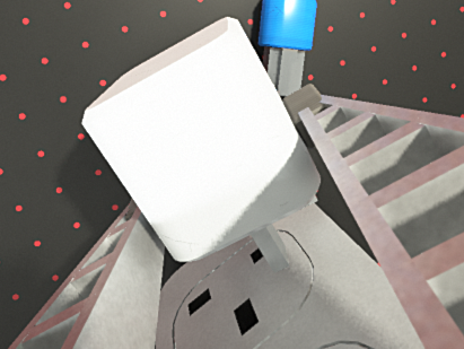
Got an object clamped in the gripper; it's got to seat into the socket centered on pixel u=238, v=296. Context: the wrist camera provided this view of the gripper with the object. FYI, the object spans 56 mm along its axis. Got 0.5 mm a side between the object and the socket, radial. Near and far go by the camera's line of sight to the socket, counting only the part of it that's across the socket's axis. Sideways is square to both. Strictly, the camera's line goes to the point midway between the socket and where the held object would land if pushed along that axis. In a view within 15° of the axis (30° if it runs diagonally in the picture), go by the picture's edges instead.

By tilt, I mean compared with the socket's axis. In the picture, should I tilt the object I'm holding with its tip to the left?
No

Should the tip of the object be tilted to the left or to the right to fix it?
The tip should be tilted to the right.

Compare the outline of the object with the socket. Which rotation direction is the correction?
Counterclockwise

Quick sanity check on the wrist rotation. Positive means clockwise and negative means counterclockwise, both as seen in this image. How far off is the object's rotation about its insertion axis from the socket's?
14°

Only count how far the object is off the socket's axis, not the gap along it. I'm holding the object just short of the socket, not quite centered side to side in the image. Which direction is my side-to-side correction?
Leftward.

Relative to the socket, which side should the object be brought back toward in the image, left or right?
Left

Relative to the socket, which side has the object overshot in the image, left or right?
Right

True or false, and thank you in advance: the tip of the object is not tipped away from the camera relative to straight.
False

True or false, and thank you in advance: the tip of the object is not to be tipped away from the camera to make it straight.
True
